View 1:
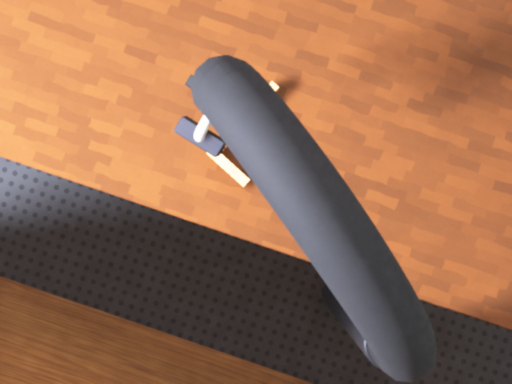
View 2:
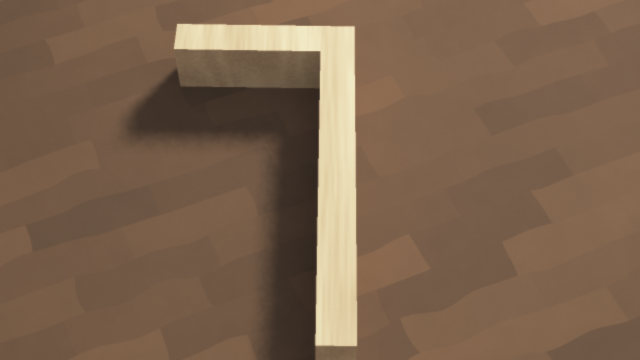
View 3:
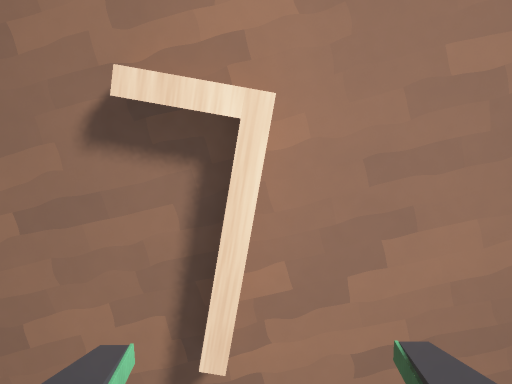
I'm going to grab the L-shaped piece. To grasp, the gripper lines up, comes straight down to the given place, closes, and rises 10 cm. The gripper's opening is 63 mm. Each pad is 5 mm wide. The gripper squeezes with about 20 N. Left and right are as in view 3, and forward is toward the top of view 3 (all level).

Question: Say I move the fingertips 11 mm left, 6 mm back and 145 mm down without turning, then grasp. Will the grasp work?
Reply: Yes
